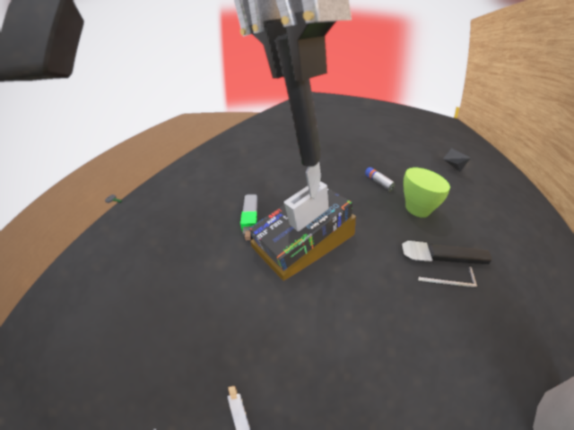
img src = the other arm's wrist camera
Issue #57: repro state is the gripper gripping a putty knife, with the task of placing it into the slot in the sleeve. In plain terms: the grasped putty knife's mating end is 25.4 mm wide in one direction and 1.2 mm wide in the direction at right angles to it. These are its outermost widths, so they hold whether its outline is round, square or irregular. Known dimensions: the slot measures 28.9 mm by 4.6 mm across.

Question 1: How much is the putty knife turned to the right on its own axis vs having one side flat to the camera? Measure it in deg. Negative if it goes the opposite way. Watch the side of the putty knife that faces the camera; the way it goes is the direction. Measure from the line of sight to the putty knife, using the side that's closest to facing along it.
-22

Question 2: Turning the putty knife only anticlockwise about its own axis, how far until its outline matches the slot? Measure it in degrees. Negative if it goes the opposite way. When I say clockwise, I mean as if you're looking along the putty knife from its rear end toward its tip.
-30

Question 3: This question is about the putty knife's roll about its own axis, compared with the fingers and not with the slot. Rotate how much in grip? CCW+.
-30°

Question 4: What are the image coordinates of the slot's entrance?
(306, 193)

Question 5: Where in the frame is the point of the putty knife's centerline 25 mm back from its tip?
(312, 167)

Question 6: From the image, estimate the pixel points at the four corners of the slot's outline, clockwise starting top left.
(290, 201), (317, 183), (321, 185), (293, 204)

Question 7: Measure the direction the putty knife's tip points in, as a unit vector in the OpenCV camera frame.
[0.20, 0.66, 0.72]

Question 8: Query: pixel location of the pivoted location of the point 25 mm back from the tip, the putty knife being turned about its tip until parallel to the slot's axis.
(313, 166)

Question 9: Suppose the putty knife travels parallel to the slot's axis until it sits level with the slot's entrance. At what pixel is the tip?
(316, 193)
